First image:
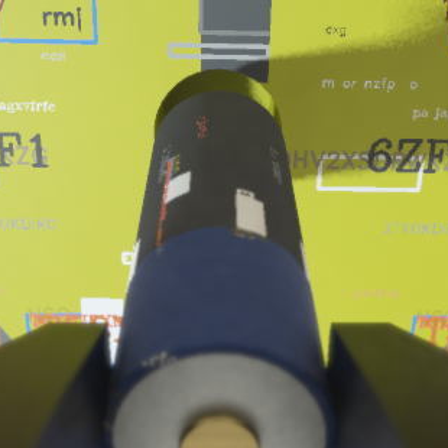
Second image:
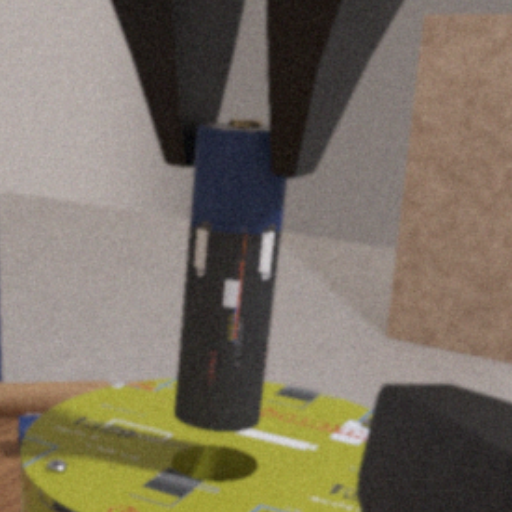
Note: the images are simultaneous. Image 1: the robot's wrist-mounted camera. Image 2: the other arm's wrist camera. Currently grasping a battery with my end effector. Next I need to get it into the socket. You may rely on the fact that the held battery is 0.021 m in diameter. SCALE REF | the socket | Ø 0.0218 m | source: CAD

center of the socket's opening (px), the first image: (218, 134)
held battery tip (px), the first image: (219, 156)
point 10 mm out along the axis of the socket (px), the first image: (219, 152)
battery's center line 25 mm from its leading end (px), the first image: (219, 224)
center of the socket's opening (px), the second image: (214, 462)
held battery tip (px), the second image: (216, 418)
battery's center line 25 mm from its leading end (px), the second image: (226, 320)
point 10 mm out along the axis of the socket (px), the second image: (216, 426)
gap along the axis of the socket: 12.3 mm
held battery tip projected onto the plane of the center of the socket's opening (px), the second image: (213, 462)
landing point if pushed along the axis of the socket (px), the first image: (218, 134)
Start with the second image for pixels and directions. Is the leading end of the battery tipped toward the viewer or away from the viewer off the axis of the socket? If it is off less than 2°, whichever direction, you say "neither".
toward
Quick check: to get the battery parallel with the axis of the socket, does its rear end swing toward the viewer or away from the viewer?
toward
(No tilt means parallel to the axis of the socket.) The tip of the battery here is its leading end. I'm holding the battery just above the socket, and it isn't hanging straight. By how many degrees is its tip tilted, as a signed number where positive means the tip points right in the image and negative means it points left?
-2°
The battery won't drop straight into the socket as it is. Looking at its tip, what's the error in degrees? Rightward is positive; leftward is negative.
-2°
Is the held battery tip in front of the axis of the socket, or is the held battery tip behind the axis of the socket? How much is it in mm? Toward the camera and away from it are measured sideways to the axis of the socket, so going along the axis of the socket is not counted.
in front, 0.1 mm
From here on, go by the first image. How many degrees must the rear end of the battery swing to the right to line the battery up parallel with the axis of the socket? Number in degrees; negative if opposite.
1
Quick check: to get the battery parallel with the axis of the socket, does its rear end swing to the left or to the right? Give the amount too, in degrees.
right, 1°
